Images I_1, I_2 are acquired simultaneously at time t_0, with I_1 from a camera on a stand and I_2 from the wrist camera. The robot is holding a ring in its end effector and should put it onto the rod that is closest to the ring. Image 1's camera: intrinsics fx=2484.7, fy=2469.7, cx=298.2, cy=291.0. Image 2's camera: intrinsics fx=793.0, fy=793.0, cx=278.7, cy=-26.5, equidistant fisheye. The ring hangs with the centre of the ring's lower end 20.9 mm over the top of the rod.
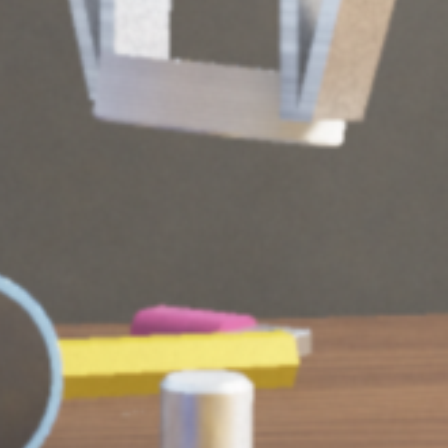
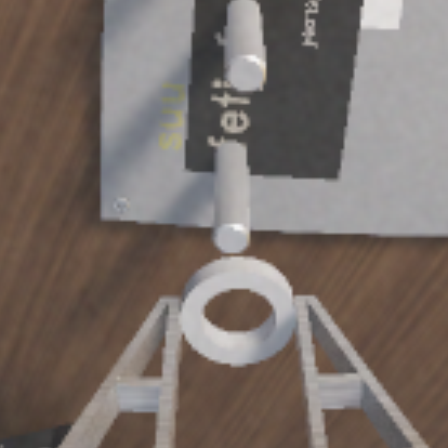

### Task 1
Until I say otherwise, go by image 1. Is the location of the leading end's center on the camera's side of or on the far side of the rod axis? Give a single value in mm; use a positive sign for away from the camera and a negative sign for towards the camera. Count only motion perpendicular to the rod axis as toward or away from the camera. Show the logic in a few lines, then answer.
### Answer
Image 1: leading end at [217, 131], rod at [206, 377]
Image 2: leading end at [237, 303], rod at [231, 240]
Let g be the gap along the axis, d the offset away from image 1's camera, and s the offset to the right in image 1
s ≈ 0.6 mm
In image 1 it looks 20.4 mm out along the axis: 0.98 g + 0.18 d = 20.4
In image 2 it looks 1.0 mm across the axis (right is positive): -0.76 d + 0.65 s = 1.0
Solving: g = 21.0 mm, d = -0.8 mm
Answer: -0.8
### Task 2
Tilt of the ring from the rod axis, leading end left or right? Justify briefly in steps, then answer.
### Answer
Leading end at [217, 131]
10 mm back along its center line: [230, 11]
If it were straight, that would be at [218, 10]
The difference has a component of 11.8 px right
At about 12.18 px/mm, that's 11.8 / 12.18 = 1.0 mm
Its tail end leans asin(1.0 / 10) = 6° that way, so its leading end points left
Answer: left
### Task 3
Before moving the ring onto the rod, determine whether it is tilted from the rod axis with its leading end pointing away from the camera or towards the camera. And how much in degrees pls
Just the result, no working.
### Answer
3° towards
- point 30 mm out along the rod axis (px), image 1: [211, 21]
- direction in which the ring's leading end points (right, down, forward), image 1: [-0.11, 0.99, 0.09]
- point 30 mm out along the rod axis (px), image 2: [232, 335]
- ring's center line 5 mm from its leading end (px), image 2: [238, 318]
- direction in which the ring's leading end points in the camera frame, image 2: [-0.08, -0.15, 0.99]
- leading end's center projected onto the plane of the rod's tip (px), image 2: [236, 241]
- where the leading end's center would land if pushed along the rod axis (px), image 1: [213, 379]
